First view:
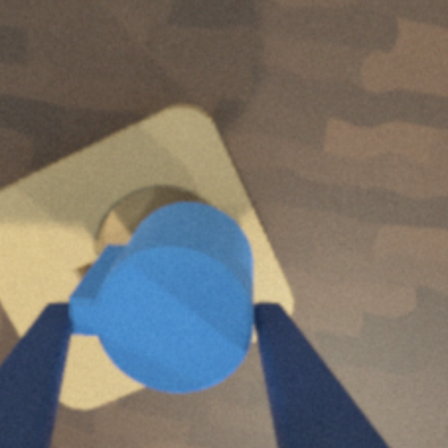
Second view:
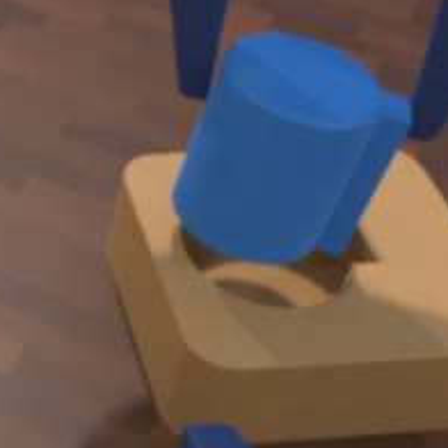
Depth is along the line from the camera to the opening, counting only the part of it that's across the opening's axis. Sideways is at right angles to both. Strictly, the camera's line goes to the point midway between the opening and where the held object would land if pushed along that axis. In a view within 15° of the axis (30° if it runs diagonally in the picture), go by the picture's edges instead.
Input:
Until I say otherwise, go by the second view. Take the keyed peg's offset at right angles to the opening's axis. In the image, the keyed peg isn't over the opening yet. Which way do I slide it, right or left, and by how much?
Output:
Right, 7.0 mm
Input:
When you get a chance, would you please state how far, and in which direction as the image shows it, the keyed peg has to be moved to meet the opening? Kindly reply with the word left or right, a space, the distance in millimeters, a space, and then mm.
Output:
right 7.0 mm
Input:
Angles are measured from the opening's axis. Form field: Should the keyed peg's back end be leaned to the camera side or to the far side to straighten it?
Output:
The back end should be leaned 3° to the camera side.
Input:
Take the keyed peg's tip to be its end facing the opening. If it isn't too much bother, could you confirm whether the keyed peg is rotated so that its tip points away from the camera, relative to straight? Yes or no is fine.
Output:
No
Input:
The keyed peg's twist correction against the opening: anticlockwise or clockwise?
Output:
The twist correction is anticlockwise.
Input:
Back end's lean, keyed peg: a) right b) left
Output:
a
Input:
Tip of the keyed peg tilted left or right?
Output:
Left
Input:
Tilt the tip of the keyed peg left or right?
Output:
Right
